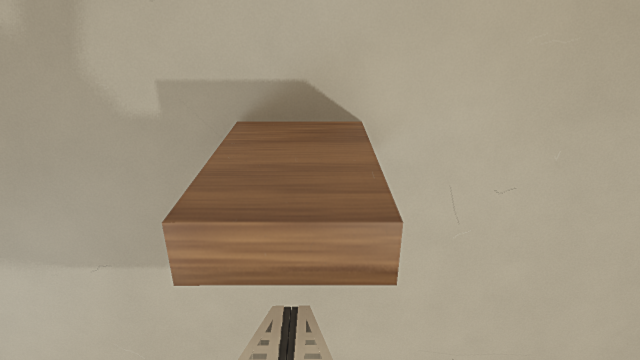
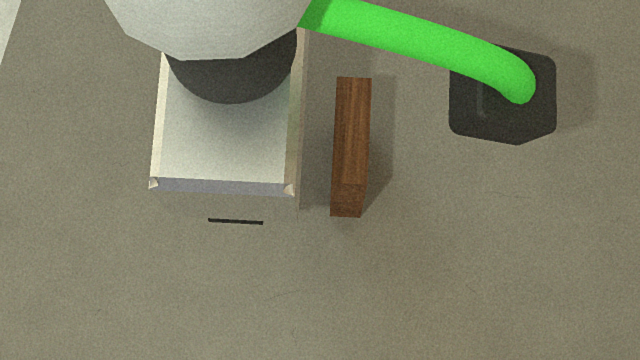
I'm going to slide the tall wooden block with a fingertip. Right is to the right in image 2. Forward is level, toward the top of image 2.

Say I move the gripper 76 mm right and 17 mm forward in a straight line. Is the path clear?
No
